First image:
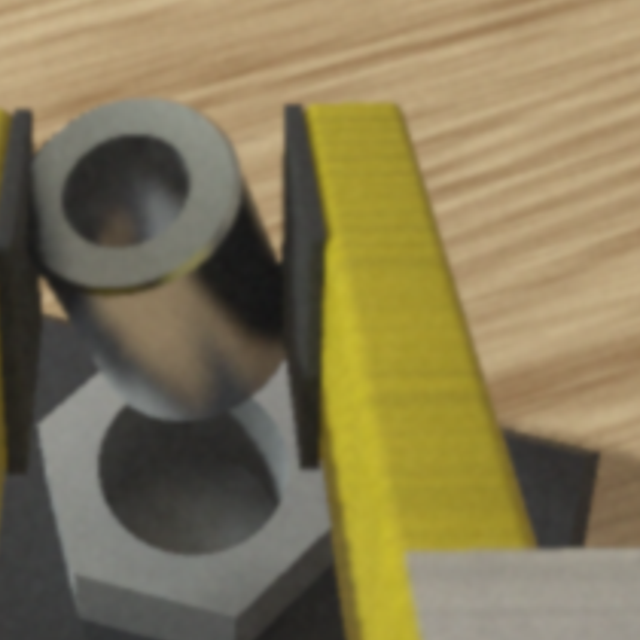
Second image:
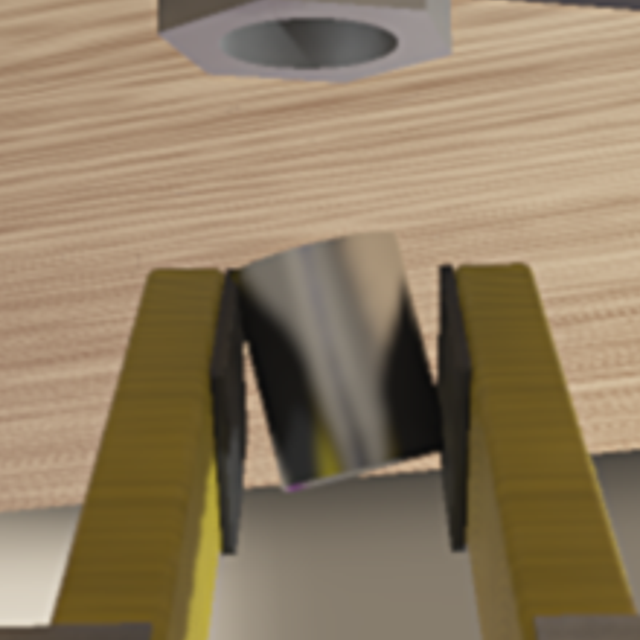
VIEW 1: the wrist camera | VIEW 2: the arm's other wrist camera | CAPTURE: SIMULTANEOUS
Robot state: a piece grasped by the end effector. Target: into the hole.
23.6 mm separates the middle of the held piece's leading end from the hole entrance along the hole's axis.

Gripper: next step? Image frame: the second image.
Swing the piece's tail end 13.5 degrees left, pivoting on its leading end. Move the piece 4 mm closer to the camera. Then slide it straight in.

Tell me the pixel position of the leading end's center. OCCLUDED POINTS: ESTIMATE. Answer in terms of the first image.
(193, 325)

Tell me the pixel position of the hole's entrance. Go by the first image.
(192, 464)

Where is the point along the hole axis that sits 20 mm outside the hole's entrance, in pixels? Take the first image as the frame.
(193, 382)

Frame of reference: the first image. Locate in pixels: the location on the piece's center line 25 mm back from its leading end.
(127, 193)

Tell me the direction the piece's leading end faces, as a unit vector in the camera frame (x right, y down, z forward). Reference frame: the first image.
[0.24, 0.51, 0.83]

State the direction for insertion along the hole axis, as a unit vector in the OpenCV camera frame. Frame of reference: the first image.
[0.01, 0.52, 0.85]

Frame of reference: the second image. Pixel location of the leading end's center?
(312, 255)

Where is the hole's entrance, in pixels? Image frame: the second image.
(309, 45)

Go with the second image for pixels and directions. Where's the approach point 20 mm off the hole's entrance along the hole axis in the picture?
(311, 218)

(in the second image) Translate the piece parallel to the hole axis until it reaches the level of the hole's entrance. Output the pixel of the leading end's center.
(309, 55)

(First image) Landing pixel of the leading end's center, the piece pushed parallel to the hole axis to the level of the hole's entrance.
(192, 427)

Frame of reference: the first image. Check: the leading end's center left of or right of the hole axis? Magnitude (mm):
0 mm
